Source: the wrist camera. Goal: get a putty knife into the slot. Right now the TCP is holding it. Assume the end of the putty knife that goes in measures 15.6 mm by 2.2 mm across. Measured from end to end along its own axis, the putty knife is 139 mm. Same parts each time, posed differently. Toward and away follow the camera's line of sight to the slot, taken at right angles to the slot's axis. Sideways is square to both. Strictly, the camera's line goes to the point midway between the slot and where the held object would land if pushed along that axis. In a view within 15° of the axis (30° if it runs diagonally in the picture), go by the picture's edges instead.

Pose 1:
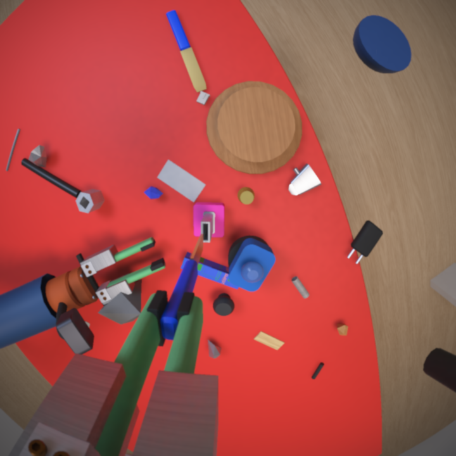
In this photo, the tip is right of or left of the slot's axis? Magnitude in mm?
0.0 mm
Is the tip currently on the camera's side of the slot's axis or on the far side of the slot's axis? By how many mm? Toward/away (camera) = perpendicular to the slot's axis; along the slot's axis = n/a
0.0 mm
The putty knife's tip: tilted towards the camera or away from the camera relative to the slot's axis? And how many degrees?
0°
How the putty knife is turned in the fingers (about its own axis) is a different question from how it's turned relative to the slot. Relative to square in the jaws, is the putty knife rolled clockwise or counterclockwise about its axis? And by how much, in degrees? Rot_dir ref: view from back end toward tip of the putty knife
0°
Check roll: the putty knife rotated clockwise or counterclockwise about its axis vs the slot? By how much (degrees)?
0°
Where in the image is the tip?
(202, 239)

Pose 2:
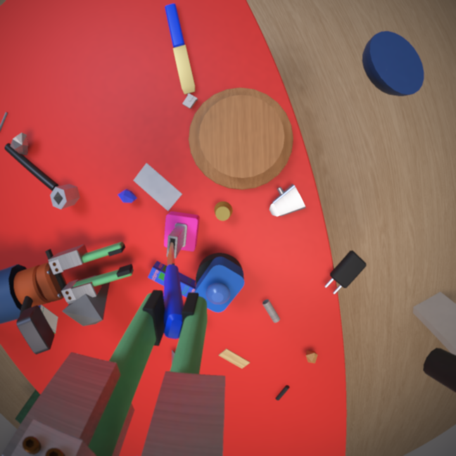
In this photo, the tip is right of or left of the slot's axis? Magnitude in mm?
0.6 mm left
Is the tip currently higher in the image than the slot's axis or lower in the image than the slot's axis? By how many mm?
1.0 mm higher
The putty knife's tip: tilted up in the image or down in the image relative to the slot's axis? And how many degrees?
4° down
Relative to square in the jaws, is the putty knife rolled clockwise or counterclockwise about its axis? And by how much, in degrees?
16° clockwise
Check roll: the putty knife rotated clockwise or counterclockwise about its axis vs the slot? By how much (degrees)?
10° clockwise
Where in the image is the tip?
(170, 248)

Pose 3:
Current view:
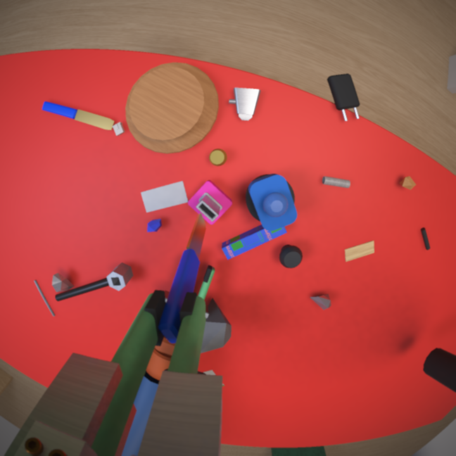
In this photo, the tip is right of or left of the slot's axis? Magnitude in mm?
2.2 mm left
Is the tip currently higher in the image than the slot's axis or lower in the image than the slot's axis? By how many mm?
2.7 mm lower
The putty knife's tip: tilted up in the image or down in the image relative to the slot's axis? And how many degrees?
10° up
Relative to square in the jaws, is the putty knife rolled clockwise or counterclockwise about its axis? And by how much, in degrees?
20° counterclockwise
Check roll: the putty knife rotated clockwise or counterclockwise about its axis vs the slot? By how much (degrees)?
28° clockwise
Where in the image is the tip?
(202, 218)

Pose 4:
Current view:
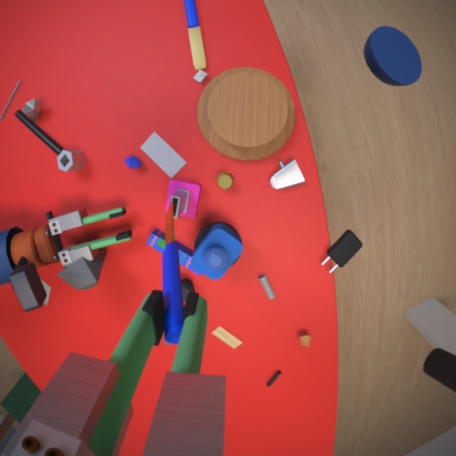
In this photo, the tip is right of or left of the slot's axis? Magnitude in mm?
1.5 mm right
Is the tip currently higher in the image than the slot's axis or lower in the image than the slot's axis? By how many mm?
4.8 mm higher
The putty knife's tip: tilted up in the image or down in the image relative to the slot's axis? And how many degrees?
17° up
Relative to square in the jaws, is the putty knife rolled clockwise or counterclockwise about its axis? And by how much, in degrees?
25° clockwise
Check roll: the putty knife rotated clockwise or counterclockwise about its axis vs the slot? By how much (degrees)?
12° clockwise
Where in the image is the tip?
(169, 207)

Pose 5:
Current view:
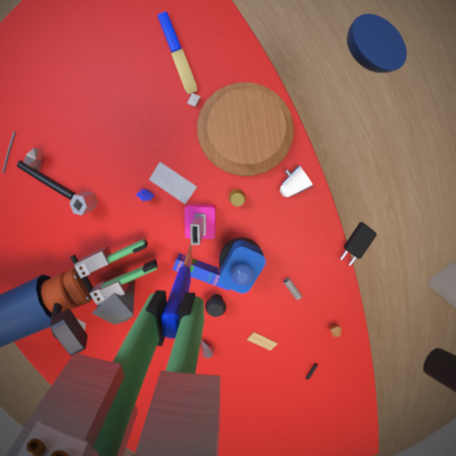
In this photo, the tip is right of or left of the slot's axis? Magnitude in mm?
3.7 mm right
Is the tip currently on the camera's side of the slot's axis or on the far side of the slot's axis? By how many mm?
7.7 mm to the far side
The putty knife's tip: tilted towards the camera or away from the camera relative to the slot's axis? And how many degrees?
8° away
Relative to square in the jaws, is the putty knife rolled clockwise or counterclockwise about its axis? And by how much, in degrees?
0°
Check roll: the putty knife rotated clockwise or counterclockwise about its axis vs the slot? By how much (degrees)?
0°
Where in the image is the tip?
(191, 251)

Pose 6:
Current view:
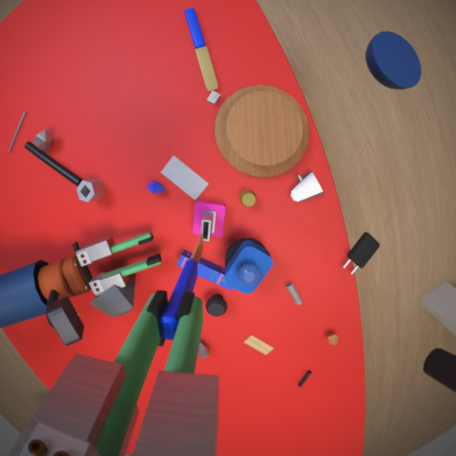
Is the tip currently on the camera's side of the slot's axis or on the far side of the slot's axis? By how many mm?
2.3 mm to the far side
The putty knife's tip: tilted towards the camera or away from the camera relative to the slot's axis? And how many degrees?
1° towards
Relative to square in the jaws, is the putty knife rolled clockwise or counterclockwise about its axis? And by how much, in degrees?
1° counterclockwise
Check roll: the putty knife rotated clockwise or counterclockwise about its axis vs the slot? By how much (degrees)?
5° counterclockwise
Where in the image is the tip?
(202, 239)

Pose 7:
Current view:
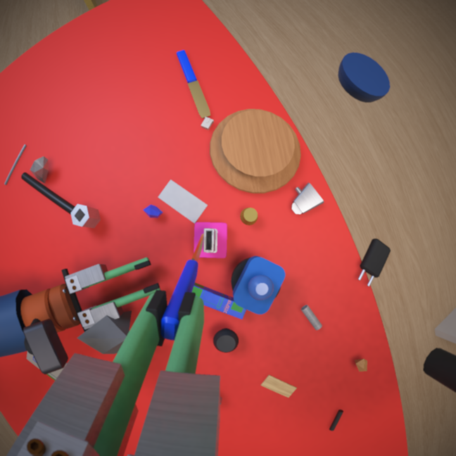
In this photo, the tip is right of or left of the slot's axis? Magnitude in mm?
6.0 mm left
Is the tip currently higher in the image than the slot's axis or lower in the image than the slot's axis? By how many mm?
0.6 mm higher
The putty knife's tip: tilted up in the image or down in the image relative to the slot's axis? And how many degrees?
19° up
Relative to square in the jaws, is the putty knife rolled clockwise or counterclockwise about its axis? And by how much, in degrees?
8° clockwise
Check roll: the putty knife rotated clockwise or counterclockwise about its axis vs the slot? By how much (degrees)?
8° clockwise
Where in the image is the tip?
(202, 239)

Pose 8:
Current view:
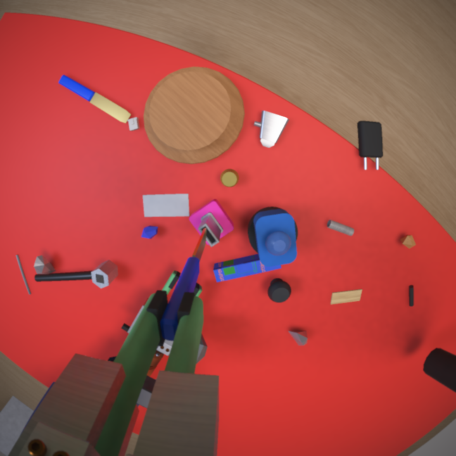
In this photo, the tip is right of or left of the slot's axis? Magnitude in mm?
3.2 mm left
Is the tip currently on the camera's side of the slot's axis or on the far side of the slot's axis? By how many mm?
2.0 mm to the camera's side
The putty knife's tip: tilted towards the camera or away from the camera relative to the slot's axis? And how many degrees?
3° towards
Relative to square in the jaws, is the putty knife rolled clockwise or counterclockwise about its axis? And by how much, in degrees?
1° clockwise
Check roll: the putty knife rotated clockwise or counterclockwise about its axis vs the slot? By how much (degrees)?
37° clockwise
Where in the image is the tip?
(205, 234)
